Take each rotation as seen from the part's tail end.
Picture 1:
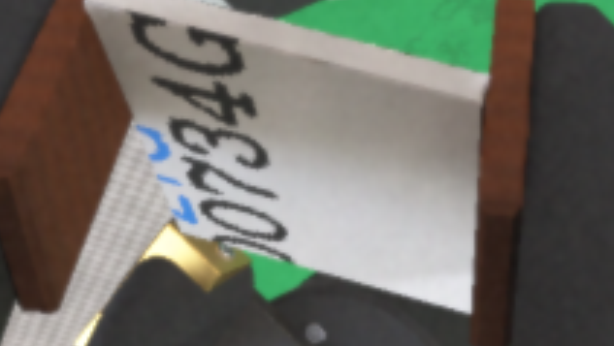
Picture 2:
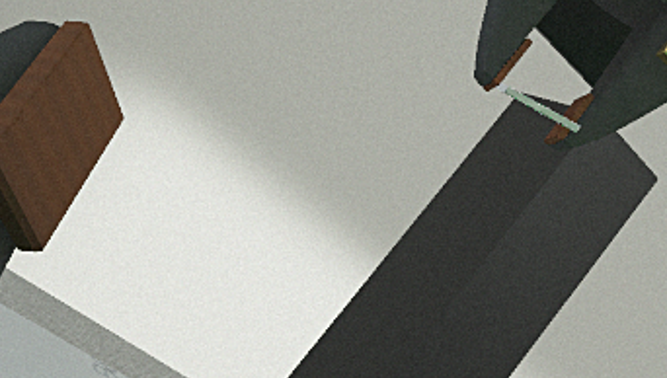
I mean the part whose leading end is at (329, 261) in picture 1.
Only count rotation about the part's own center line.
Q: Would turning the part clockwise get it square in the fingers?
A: No
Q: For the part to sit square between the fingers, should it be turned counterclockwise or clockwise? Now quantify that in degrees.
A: Counterclockwise, 12°
